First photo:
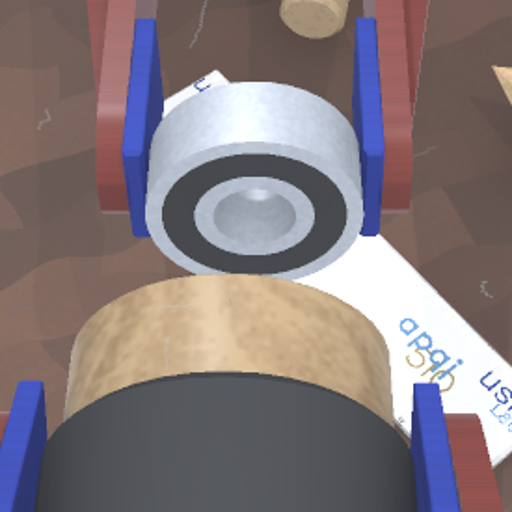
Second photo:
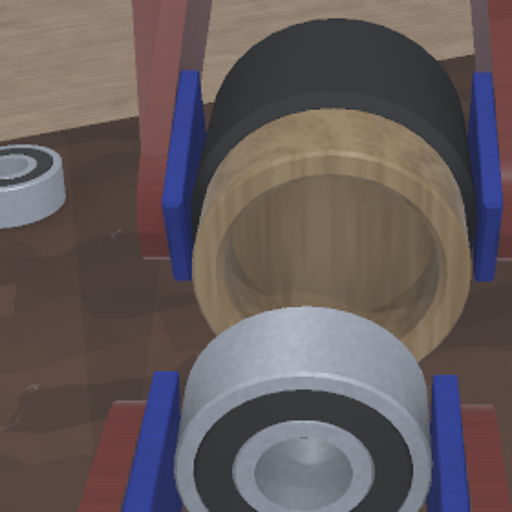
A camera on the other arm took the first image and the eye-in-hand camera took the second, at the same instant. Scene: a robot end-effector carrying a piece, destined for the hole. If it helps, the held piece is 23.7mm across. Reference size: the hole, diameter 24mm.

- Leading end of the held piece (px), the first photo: (254,217)
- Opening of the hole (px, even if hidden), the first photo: (231,362)
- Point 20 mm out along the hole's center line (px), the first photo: (236,197)
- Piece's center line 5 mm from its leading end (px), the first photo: (254,182)
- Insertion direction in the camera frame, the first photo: [0.00, 0.69, -0.73]
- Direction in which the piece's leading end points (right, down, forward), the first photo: [0.01, 0.64, -0.77]
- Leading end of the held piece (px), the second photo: (306,403)
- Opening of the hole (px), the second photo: (331,275)
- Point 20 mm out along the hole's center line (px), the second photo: (326,394)
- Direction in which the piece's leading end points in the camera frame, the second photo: [-0.03, -0.43, 0.90]
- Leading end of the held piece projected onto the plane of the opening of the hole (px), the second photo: (313,290)
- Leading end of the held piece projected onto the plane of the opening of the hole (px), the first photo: (251,373)
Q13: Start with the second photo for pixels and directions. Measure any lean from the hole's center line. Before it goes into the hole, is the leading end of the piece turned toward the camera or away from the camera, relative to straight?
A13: toward
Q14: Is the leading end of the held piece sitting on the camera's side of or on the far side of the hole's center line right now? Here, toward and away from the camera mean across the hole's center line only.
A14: Far side
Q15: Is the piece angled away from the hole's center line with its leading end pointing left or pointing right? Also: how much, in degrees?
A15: 1° left
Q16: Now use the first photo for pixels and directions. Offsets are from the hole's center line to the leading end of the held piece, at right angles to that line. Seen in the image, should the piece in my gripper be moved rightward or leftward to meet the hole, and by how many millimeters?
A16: Leftward, 2.0 mm
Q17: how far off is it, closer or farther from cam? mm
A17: farther, 1.9 mm
